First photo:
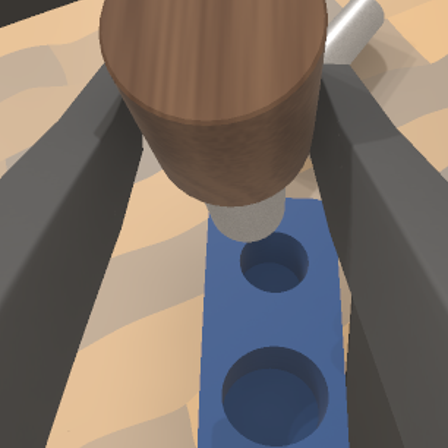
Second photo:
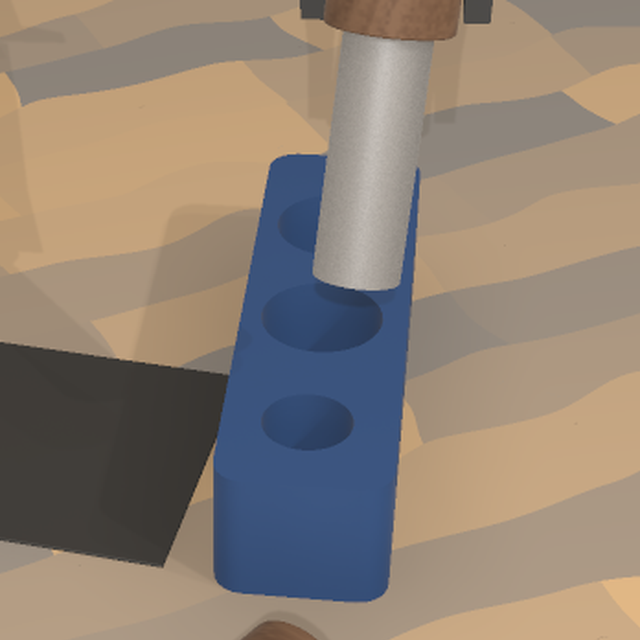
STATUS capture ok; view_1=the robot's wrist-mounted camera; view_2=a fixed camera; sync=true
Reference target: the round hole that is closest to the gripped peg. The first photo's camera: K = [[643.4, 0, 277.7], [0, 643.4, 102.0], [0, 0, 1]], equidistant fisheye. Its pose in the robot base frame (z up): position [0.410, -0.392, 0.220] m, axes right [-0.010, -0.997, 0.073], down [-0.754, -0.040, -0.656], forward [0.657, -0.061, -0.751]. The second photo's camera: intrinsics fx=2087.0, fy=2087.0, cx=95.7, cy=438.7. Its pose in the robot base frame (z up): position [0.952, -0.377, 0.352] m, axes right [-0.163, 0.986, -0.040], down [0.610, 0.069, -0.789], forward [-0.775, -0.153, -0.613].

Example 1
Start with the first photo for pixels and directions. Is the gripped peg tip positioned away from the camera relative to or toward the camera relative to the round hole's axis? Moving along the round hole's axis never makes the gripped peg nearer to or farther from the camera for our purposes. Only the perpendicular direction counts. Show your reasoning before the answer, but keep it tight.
The first photo: bottom at (247, 205), round hole at (274, 261)
The second photo: bottom at (356, 277), round hole at (307, 421)
Let g be the gap along the axis, d the offset away from the first photo's camera, and s the offset to the right in the first photo
s ≈ -10.5 mm
In the first photo it looks 15.1 mm out along the axis: 0.46 g + 0.89 d + 0.04 s = 15.1
In the second photo it looks 36.7 mm out along the axis: 0.79 g - 0.6 d + 0.09 s = 36.7
Solving: g = 43.7 mm, d = -5.2 mm
=> toward

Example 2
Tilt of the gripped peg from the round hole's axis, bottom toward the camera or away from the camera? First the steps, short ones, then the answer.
If it were straight, the gripped peg would be seen about 32° from end-on
It's seen about 14° from end-on
Its top leans 32 - 14 = 18° toward the camera, so its bottom points away from the camera
=> away

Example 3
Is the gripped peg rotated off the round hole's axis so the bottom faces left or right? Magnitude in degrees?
right, 3°

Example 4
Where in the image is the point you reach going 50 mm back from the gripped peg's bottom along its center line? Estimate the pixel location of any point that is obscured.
(236, 149)

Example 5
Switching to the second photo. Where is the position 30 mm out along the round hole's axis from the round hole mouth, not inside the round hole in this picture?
(310, 328)

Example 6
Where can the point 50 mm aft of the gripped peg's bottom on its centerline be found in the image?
(382, 80)

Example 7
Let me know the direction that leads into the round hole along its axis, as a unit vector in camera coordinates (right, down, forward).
[0.04, 0.79, 0.61]

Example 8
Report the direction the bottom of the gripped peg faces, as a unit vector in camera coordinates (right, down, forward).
[-0.08, 0.93, 0.35]

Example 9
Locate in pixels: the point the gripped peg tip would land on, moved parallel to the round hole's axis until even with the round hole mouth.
(350, 415)

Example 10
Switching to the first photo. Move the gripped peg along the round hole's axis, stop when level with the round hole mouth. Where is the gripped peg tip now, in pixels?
(243, 270)

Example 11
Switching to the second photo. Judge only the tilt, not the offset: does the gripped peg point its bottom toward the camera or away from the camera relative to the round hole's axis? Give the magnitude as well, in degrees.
toward, 18°

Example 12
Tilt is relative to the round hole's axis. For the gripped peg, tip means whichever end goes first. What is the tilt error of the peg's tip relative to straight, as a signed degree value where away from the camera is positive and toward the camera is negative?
-18°
